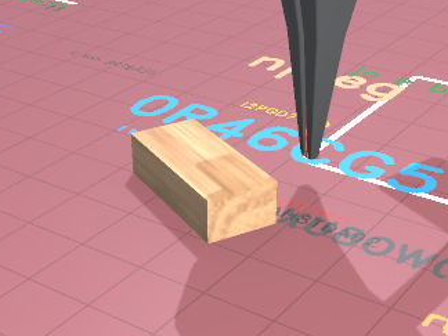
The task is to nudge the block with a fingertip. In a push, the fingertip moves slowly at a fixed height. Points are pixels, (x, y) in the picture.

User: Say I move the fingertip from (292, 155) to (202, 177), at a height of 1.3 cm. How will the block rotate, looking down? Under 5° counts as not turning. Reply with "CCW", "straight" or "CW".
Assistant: CW
